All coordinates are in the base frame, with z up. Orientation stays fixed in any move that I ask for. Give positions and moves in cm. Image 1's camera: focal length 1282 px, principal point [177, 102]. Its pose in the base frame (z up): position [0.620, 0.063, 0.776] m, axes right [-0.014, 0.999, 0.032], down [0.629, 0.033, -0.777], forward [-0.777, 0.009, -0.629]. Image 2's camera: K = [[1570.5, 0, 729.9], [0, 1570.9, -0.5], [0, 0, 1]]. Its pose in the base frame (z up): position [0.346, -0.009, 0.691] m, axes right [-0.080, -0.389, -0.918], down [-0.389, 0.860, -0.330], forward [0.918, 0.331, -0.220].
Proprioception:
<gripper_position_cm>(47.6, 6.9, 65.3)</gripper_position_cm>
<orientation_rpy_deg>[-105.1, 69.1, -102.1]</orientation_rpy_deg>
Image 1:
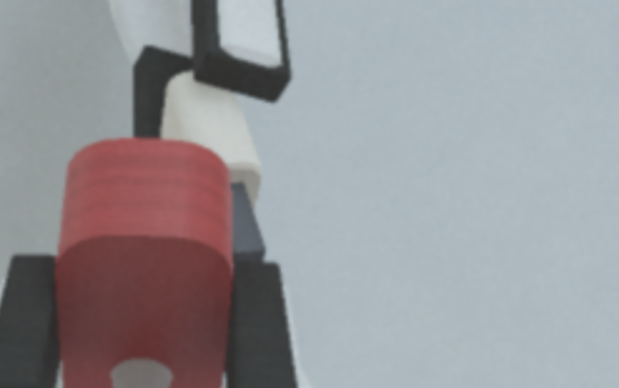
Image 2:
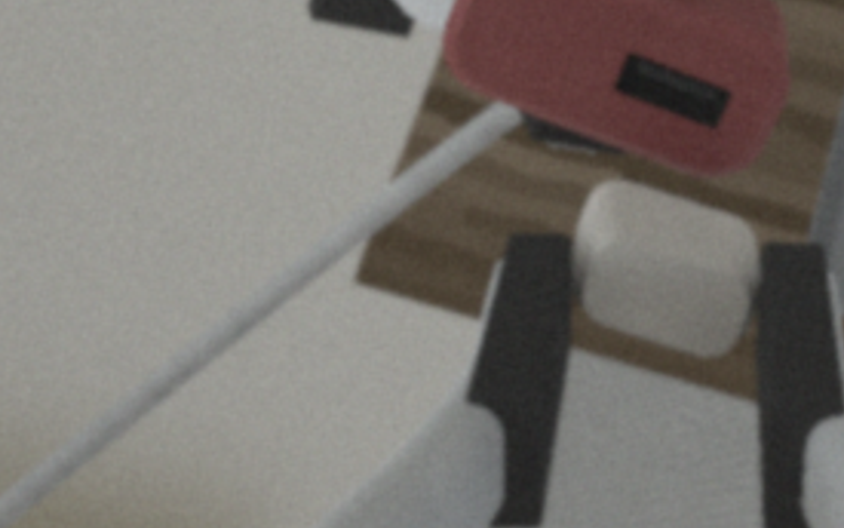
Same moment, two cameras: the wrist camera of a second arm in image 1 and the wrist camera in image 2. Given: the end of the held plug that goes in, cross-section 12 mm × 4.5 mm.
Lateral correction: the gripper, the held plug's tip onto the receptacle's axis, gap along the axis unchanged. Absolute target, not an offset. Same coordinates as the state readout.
(47.6, 5.6, 65.8)
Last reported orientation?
[-105.1, 69.1, -102.1]
